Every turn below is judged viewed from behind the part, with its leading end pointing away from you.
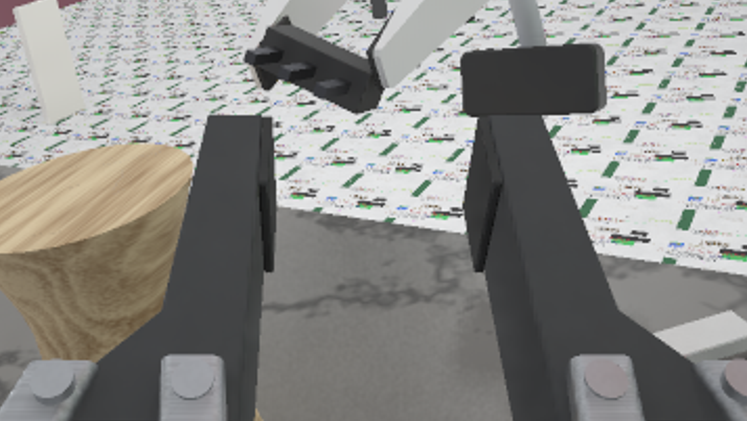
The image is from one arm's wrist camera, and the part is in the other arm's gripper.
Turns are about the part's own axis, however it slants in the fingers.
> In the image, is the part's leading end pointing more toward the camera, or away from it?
toward

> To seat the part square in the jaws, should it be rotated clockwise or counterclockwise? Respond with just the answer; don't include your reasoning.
clockwise

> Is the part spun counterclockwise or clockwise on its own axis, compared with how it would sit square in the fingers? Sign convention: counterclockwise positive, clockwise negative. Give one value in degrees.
25
